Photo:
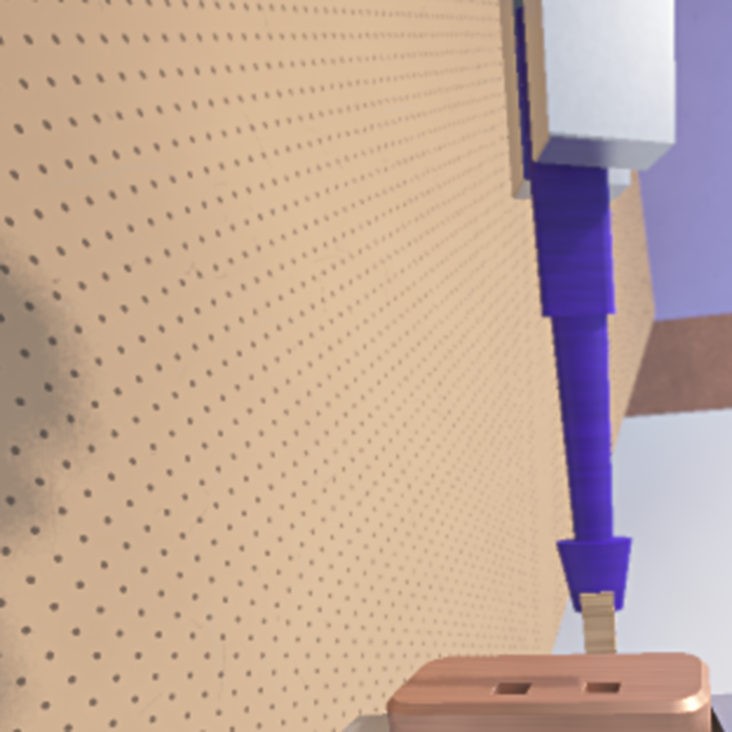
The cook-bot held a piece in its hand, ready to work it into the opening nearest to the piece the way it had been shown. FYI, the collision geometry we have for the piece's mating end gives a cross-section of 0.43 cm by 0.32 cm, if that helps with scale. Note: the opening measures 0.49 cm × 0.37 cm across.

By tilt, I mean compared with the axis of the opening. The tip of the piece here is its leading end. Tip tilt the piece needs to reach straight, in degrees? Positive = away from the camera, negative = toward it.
-7°
